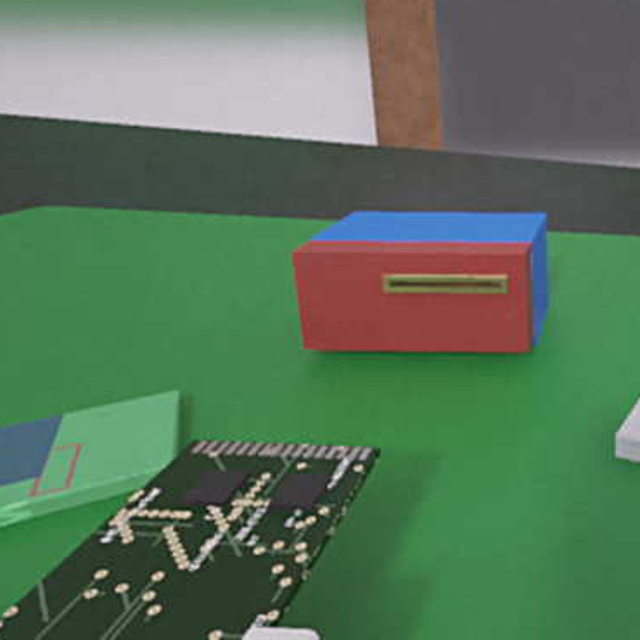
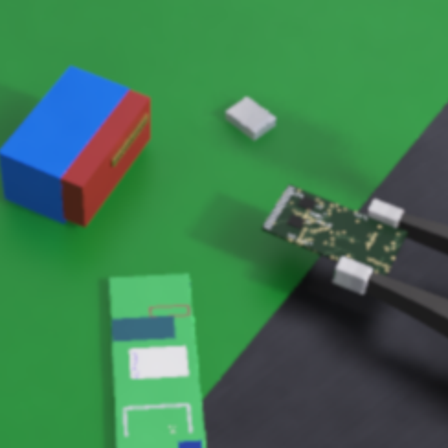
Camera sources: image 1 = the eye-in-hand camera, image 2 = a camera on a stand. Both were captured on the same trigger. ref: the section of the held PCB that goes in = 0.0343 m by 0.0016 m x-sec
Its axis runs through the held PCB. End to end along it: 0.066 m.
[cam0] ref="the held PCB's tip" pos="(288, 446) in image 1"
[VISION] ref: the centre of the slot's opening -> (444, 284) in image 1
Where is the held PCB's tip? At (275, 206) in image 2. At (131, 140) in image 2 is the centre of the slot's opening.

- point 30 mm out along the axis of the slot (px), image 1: (414, 323)
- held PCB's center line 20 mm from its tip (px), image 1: (225, 521)
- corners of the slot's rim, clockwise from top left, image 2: (146, 118), (146, 121), (115, 163), (115, 160)
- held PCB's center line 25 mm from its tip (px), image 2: (320, 225)
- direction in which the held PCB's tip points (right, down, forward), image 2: [-0.89, -0.36, 0.28]
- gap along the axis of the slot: 87 mm
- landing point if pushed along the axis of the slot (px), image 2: (126, 146)
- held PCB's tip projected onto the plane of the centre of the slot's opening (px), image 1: (427, 284)
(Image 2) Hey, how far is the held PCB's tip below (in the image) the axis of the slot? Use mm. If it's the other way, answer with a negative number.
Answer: 4
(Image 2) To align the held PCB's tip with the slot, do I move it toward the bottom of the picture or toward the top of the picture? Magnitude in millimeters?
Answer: up, 4 mm
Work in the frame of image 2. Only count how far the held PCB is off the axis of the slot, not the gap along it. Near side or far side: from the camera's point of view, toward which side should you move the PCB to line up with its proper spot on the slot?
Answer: Far side
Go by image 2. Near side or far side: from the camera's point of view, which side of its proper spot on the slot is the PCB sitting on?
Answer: Near side
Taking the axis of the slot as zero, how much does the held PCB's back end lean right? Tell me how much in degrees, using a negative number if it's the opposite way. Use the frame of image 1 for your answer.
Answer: 0
